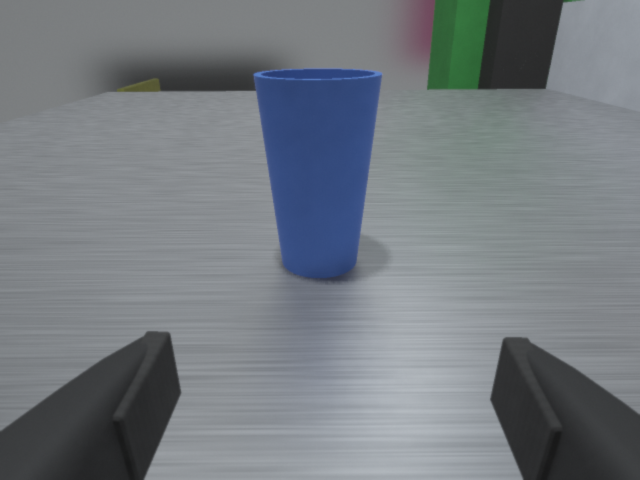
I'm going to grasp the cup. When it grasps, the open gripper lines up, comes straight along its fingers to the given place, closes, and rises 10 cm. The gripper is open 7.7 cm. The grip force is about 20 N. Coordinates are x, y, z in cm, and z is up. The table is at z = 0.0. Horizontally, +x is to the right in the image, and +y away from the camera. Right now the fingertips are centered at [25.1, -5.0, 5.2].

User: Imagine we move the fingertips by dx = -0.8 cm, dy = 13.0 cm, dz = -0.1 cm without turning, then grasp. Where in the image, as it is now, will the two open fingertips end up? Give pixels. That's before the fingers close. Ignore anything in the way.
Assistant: [236, 191] and [387, 192]

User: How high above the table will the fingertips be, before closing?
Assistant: 5.1 cm

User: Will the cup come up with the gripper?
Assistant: No.

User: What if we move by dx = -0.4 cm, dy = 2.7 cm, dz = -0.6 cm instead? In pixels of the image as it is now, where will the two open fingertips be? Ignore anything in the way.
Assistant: [192, 318] and [446, 322]

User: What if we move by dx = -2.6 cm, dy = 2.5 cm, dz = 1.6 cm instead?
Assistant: [100, 260] and [376, 263]

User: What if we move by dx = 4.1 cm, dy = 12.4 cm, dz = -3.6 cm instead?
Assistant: [331, 257] and [478, 258]

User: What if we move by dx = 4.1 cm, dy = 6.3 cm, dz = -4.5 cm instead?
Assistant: [334, 344] and [521, 348]
